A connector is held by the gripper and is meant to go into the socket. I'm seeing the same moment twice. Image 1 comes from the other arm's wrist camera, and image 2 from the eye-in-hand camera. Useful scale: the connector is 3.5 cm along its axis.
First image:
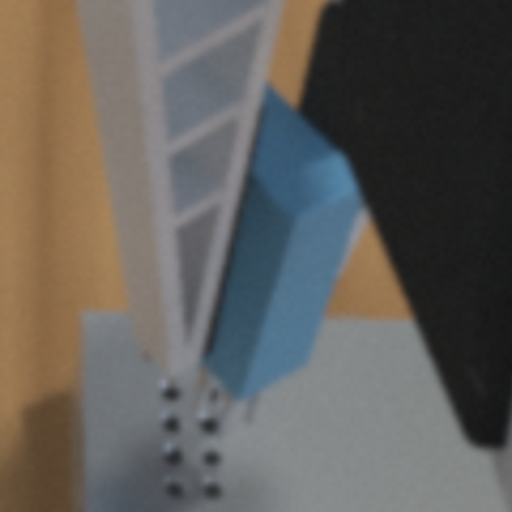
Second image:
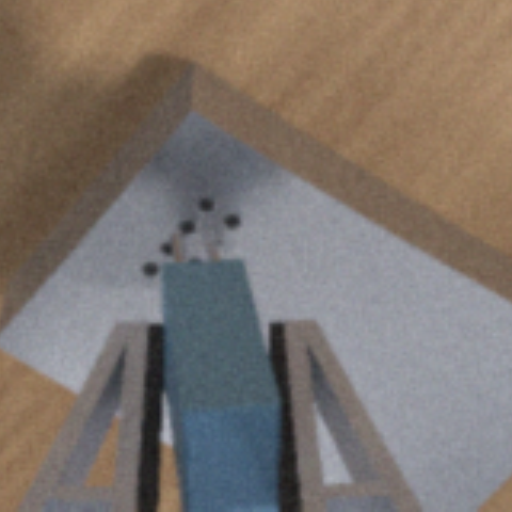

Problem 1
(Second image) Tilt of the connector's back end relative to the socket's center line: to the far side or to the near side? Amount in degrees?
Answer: near side, 1.4 degrees

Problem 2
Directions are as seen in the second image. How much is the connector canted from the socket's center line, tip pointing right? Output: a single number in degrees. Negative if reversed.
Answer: -5.3

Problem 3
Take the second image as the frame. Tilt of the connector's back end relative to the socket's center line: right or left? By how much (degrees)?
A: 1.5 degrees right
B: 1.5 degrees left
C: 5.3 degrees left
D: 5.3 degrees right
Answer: D

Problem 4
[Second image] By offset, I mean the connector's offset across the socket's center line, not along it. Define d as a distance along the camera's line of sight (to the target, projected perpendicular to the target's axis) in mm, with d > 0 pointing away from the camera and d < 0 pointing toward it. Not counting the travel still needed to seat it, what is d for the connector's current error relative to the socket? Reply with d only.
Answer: -0.7

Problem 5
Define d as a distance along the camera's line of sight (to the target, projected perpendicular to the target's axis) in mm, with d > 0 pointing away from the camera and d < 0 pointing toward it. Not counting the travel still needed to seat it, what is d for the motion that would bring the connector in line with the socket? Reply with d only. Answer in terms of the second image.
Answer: 0.7

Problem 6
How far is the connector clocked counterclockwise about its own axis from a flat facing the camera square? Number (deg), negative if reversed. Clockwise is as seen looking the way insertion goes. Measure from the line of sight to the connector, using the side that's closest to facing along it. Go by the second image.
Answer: -7.5

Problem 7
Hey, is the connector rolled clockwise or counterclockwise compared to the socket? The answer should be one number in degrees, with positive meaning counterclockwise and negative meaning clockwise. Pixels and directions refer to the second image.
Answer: 36.9

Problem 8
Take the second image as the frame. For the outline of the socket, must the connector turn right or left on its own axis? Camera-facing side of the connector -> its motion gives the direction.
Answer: right
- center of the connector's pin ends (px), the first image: (200, 387)
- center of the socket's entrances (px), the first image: (192, 439)
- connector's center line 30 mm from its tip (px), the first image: (262, 179)
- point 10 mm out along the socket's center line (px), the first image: (204, 383)
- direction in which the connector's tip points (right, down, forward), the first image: [-0.05, 0.59, 0.81]
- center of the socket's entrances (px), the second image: (191, 247)
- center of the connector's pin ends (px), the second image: (195, 278)
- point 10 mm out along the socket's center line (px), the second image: (190, 293)
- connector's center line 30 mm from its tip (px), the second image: (225, 442)
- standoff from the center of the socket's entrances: 7.9 mm
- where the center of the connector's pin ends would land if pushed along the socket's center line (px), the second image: (195, 241)
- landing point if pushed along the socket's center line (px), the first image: (191, 432)
